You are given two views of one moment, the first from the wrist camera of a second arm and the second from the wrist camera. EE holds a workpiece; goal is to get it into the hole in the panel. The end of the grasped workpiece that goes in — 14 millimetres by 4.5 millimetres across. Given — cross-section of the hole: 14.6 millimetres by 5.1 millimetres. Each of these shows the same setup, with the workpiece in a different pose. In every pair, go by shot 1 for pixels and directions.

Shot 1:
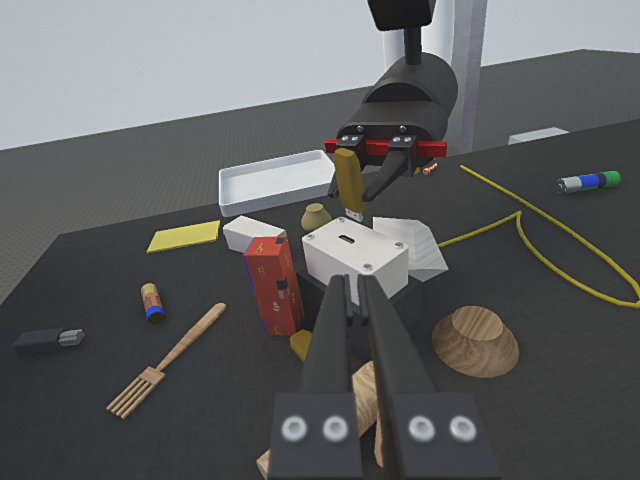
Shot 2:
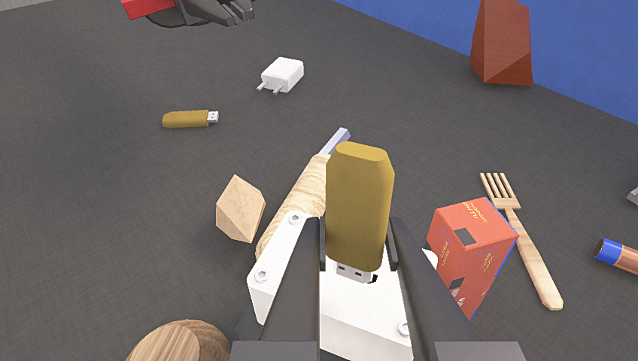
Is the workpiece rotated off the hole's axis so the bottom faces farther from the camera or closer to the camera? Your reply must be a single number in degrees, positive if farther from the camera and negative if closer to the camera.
+7

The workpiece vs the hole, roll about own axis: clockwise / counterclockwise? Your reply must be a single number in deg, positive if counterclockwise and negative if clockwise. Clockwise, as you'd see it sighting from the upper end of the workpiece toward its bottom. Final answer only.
-3

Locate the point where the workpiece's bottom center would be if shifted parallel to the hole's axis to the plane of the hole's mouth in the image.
(356, 233)

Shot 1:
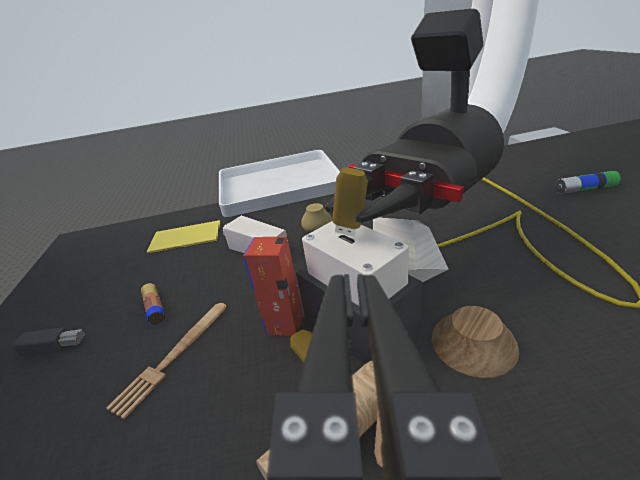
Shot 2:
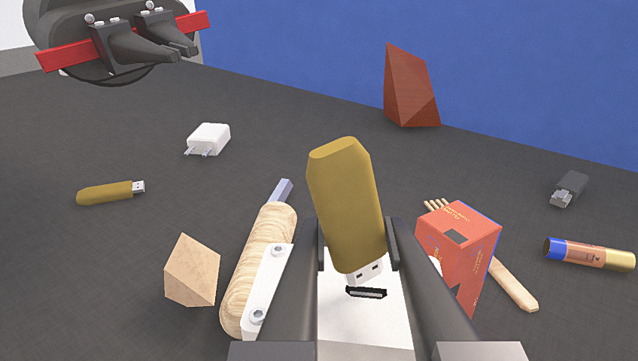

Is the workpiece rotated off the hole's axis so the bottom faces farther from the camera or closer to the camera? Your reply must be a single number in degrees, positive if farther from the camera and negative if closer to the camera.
+11

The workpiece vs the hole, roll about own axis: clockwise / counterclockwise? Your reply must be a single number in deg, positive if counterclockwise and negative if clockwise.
+31

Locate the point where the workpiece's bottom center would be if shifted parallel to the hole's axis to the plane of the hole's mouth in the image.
(346, 240)

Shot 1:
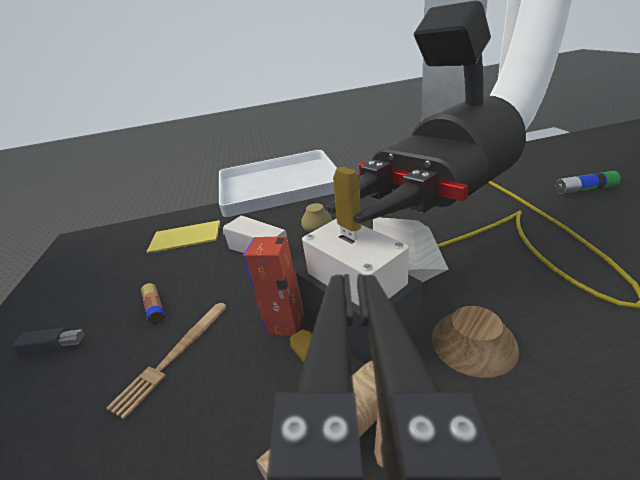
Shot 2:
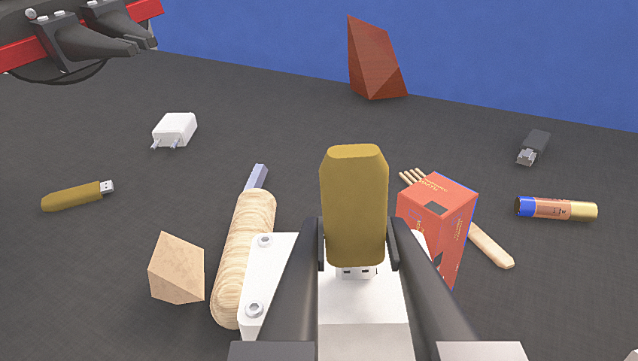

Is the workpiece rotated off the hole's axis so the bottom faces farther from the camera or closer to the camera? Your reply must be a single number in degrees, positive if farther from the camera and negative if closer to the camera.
+2

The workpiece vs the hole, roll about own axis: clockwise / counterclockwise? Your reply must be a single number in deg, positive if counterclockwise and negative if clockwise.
0

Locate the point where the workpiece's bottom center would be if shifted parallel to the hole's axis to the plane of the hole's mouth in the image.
(349, 237)

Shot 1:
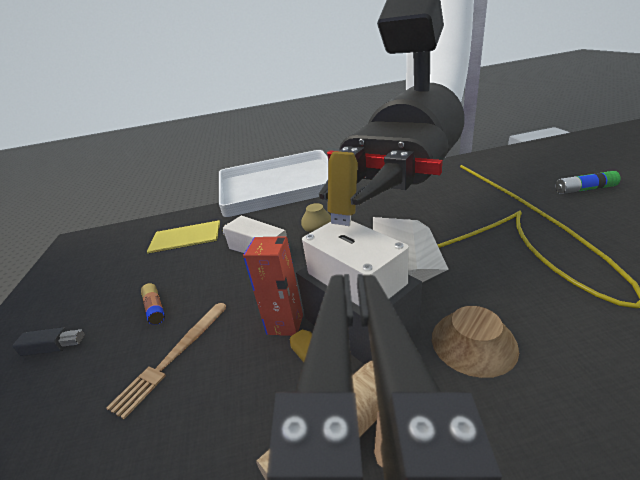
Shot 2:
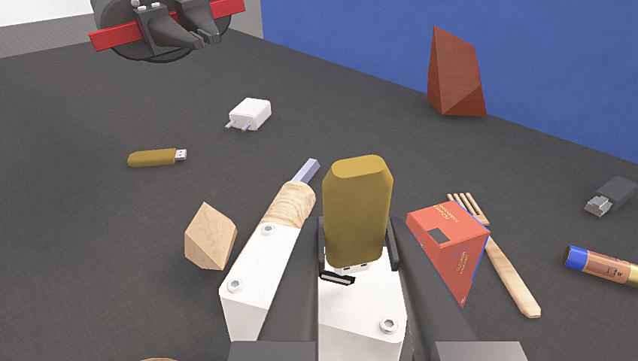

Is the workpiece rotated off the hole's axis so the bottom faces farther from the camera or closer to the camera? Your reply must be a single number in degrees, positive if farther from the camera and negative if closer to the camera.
-7

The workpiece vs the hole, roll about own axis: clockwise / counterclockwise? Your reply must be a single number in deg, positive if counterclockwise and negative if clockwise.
+29

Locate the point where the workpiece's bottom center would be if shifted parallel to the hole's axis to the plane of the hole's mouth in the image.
(342, 235)

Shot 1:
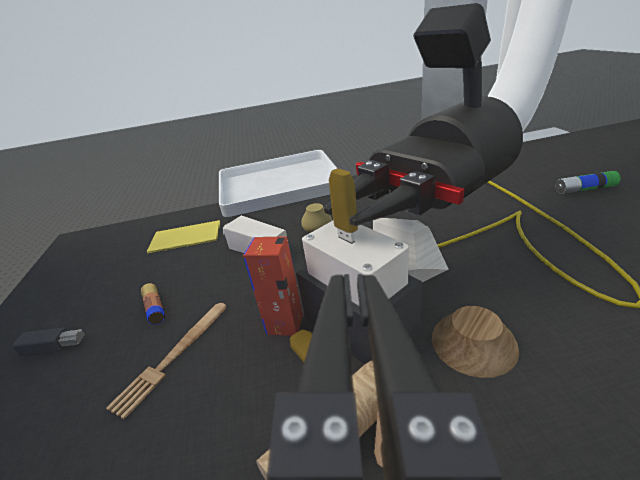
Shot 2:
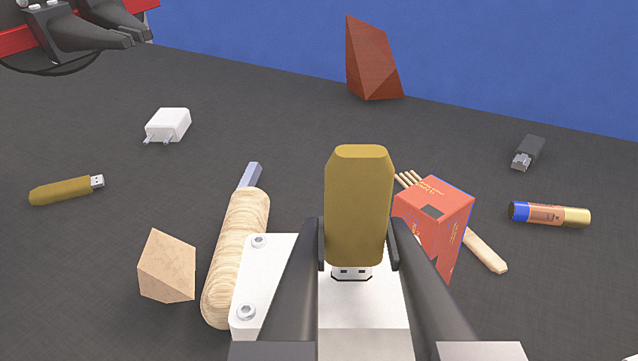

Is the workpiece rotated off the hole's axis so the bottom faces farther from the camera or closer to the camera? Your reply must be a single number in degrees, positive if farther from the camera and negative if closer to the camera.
0

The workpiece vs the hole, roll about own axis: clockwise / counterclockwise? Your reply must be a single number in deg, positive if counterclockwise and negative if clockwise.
0

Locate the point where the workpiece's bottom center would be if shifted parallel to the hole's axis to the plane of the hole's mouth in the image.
(347, 238)
